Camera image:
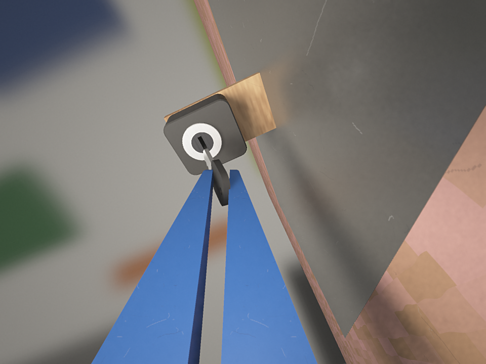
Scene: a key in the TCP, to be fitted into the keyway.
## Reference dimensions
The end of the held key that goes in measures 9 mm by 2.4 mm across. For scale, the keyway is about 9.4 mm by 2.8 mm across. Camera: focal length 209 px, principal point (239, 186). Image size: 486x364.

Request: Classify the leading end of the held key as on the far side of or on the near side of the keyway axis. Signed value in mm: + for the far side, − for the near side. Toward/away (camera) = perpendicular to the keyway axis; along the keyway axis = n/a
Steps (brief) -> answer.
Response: Tip at (205, 153), keyway at (202, 142)
Gap along the axis ≈ 16.5 mm
Pushed straight in, it lands at (204, 143)
Its miss has a component of 0.5 px to the far side
Scale that way ≈ 1.41 px/mm
Offset = 0.5 / 1.41 = 0.4 mm
Answer: 0.4
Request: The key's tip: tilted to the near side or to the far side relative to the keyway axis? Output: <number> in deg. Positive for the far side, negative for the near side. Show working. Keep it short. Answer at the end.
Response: Tip at (205, 153)
30 mm back along its center line: (220, 183)
If it were straight, that would be at (206, 177)
The difference has a component of 7.7 px to the far side
At about 1.7 px/mm, that's 7.7 / 1.7 = 4.5 mm
Its tail end leans asin(4.5 / 30) = 9° that way, so its tip points to the near side
Answer: -9
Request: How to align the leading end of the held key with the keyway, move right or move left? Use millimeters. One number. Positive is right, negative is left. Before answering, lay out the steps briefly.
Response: Tip at (205, 153), keyway at (202, 142)
Gap along the axis ≈ 16.5 mm
Pushed straight in, it lands at (204, 143)
Its miss has a component of 2.1 px right
Scale that way ≈ 1.49 px/mm
Offset = 2.1 / 1.49 = 1.4 mm
Answer: -1.4
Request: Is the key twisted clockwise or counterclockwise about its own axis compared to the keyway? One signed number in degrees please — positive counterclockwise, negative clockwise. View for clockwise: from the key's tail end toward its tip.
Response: -23
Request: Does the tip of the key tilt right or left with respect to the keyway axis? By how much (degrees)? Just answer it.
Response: left, 14°
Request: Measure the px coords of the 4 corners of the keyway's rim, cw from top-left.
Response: (197, 137), (201, 135), (207, 147), (203, 149)
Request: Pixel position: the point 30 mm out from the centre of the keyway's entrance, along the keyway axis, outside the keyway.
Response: (203, 162)
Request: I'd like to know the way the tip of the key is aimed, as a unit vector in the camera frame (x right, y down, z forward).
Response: [-0.38, -0.63, 0.68]
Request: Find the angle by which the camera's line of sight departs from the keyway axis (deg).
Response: 21°
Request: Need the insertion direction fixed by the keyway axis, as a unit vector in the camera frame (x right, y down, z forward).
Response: [-0.16, -0.53, 0.83]
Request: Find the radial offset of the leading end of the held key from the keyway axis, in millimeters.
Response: 1.4 mm
